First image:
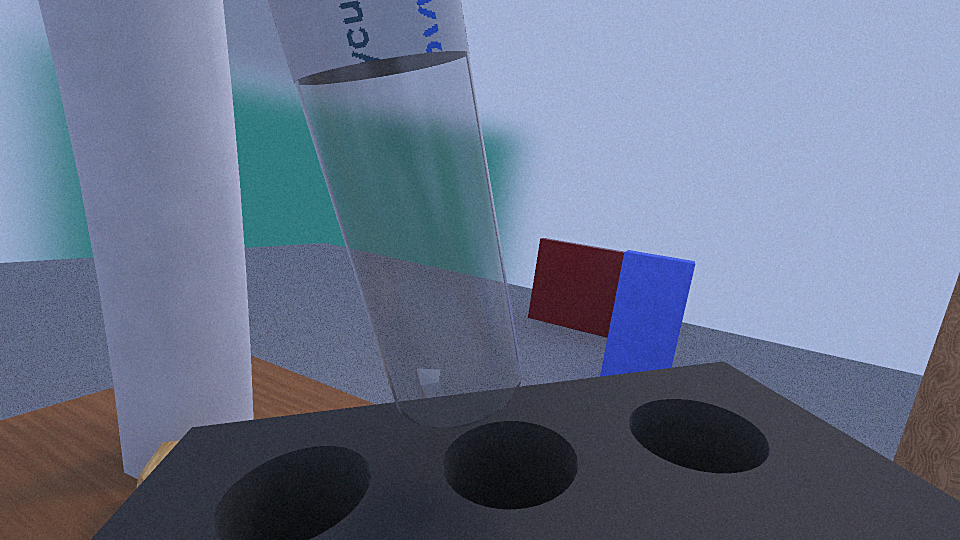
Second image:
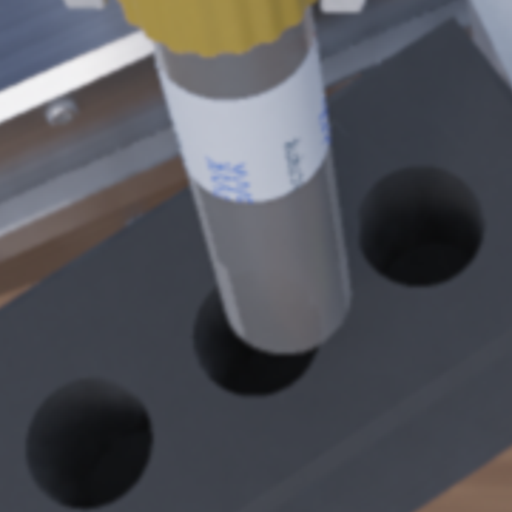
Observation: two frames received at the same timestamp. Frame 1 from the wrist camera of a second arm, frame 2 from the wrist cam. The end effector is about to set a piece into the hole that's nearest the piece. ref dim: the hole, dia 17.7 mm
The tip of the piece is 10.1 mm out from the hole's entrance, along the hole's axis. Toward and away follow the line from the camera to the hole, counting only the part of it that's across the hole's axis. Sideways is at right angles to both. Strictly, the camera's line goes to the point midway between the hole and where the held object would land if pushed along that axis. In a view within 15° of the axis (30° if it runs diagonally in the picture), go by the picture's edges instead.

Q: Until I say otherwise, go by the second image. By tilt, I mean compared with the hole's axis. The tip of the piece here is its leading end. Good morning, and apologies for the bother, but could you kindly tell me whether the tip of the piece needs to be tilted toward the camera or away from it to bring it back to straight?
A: Away
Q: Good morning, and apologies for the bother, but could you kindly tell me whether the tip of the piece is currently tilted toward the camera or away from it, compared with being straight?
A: Toward
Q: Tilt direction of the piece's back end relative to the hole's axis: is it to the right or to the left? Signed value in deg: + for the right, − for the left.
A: 8
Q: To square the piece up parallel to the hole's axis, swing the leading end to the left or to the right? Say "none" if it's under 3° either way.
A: right
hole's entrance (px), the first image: (509, 458)
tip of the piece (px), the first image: (459, 387)
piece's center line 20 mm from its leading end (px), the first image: (425, 241)
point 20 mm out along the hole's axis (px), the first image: (503, 314)
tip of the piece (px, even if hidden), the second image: (288, 299)
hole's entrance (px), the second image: (256, 332)
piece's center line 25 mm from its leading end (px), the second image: (267, 196)
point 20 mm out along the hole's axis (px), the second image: (229, 288)
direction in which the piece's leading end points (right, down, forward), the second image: [0.12, 0.60, 0.79]
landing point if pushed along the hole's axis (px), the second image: (299, 320)
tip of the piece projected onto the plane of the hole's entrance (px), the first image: (464, 455)
